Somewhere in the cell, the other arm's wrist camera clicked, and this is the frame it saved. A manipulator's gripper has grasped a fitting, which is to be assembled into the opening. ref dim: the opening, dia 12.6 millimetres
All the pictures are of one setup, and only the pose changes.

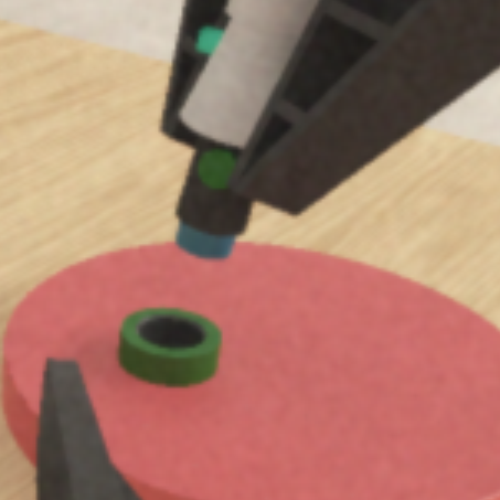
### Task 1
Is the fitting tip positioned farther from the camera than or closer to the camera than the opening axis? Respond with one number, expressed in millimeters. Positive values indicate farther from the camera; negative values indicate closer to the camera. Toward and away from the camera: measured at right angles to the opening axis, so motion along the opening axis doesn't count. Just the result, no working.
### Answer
3.0
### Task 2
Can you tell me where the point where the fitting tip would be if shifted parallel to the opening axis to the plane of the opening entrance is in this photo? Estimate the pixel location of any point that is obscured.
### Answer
[191, 326]

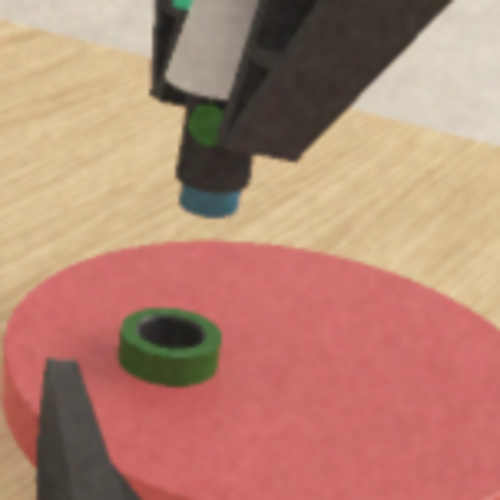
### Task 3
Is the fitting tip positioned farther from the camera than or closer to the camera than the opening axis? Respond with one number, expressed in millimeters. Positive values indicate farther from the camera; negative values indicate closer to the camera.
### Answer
2.3
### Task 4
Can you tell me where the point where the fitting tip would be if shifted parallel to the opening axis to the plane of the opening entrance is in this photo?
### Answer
[191, 328]

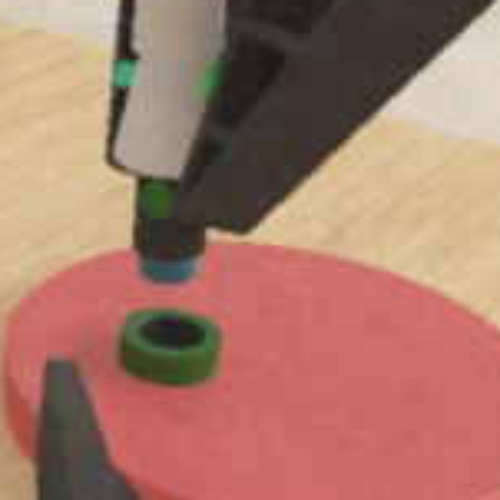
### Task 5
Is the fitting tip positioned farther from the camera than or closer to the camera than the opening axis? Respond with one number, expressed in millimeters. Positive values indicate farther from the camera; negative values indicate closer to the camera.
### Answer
-1.2
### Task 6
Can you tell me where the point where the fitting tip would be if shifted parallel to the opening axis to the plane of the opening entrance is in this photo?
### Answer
[160, 333]

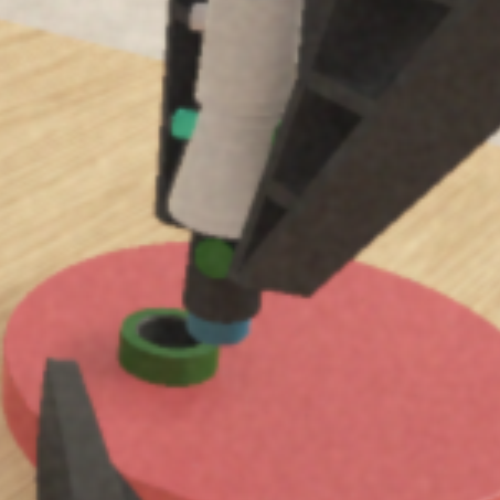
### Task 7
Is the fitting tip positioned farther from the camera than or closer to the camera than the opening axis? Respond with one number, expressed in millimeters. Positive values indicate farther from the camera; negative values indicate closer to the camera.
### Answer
-16.0
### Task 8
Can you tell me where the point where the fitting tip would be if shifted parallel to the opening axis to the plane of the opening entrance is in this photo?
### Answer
[210, 379]

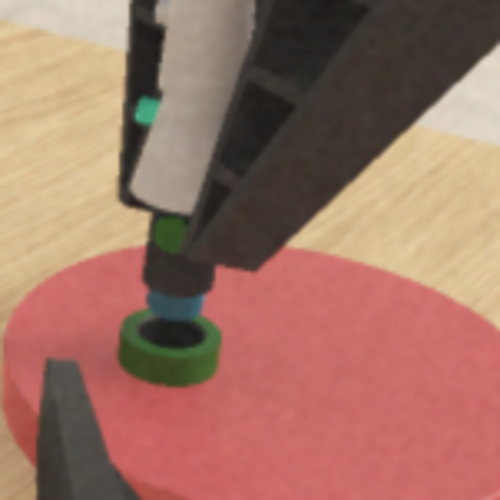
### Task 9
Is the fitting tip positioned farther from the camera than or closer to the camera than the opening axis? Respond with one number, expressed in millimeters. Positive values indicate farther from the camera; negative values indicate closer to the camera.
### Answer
0.0
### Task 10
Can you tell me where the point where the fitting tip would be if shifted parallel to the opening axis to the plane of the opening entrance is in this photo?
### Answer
[171, 331]

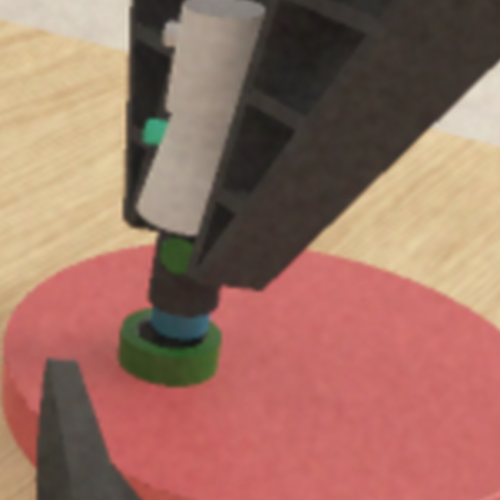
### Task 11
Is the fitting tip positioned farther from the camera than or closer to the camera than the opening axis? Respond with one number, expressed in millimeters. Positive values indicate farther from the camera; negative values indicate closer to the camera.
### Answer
-0.5
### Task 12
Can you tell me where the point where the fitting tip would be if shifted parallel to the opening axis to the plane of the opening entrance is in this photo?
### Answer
[178, 333]

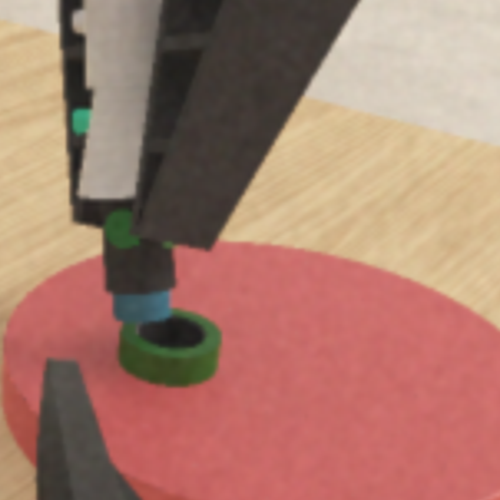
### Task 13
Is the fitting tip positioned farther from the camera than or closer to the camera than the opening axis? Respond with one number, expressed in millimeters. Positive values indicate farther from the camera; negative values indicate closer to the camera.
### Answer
-3.2
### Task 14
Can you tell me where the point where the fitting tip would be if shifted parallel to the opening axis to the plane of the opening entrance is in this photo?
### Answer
[140, 335]

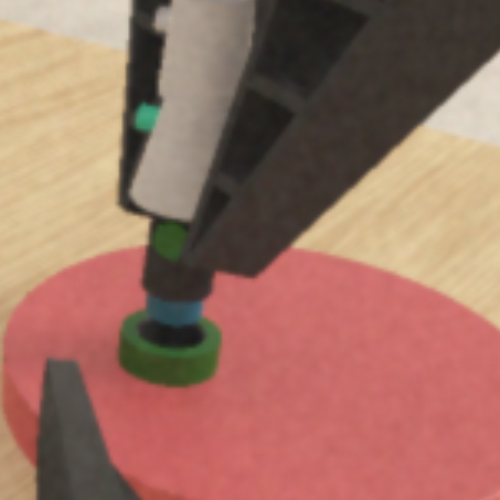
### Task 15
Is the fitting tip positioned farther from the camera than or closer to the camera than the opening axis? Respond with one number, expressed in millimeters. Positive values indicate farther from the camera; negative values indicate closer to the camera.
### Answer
0.6
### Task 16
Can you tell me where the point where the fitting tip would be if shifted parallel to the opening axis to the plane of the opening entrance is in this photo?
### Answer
[171, 329]
